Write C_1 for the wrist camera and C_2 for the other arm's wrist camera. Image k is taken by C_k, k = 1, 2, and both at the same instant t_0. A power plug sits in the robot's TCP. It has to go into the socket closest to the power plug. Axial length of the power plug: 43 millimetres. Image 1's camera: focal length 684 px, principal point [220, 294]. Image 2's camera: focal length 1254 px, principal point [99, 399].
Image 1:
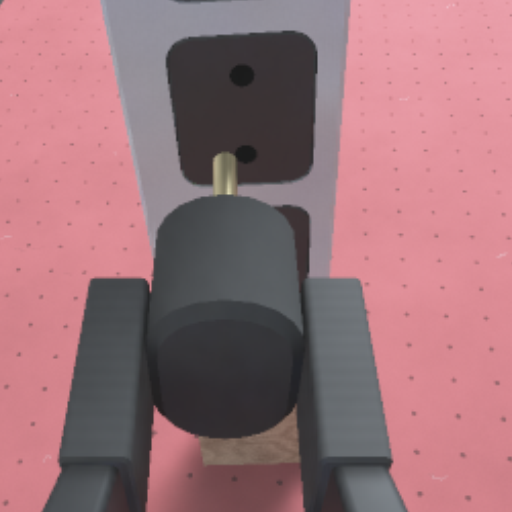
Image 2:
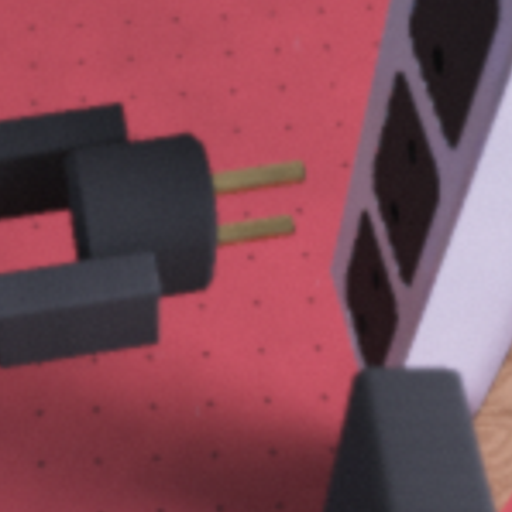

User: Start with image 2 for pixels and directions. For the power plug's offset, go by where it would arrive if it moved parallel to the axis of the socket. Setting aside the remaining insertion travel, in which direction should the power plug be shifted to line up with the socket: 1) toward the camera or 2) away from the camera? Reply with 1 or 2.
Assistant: 1
